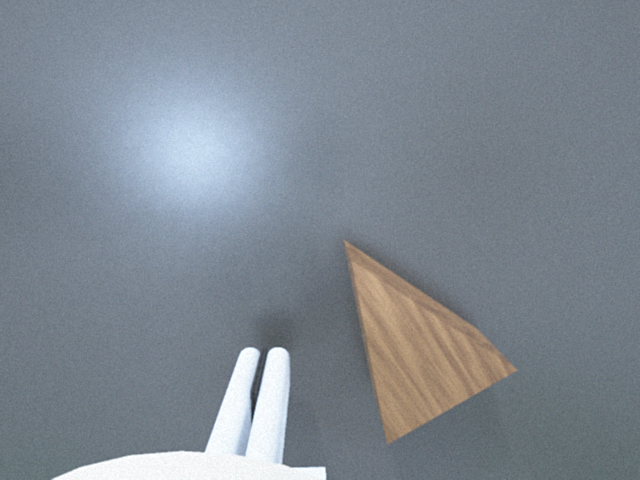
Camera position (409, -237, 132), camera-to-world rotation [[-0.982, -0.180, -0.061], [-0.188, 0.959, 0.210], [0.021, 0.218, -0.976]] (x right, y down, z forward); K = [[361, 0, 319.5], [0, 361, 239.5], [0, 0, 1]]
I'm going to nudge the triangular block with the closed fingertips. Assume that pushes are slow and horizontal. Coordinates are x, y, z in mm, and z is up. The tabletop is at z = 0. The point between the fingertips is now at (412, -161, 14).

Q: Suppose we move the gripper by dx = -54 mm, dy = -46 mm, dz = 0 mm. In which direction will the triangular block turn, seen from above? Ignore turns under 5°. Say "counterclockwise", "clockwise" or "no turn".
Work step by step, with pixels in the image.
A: The push goes from (265, 369) to (441, 275).
In the image, it goes mostly right.
The center of mass is at (408, 340).
The push's line passes above the center of mass.
Pushing right, above the center of mass, turns it clockwise.
Answer: clockwise

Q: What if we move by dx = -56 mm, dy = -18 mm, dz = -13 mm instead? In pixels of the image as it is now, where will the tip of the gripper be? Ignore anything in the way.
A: (415, 330)

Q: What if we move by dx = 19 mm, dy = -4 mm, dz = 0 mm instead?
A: (213, 350)
